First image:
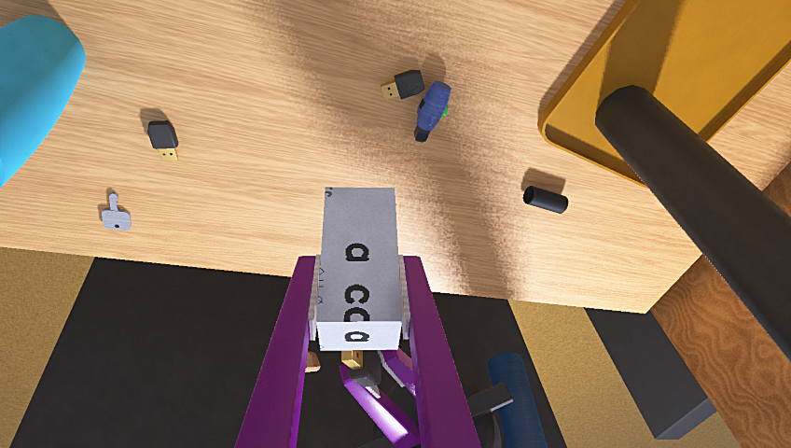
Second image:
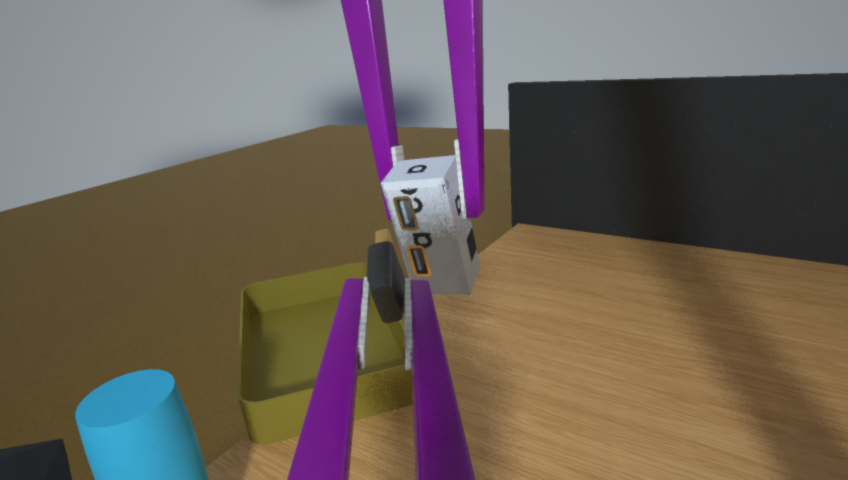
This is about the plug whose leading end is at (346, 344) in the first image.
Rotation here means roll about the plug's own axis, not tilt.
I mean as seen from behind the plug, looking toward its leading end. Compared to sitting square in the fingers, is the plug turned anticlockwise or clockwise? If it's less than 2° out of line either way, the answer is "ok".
anticlockwise

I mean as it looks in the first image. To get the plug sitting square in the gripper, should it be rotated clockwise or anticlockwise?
anticlockwise

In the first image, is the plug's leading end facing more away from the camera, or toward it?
toward

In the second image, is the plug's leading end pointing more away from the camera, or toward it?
away

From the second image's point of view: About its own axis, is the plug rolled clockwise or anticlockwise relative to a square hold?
anticlockwise

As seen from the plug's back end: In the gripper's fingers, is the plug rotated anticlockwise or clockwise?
anticlockwise
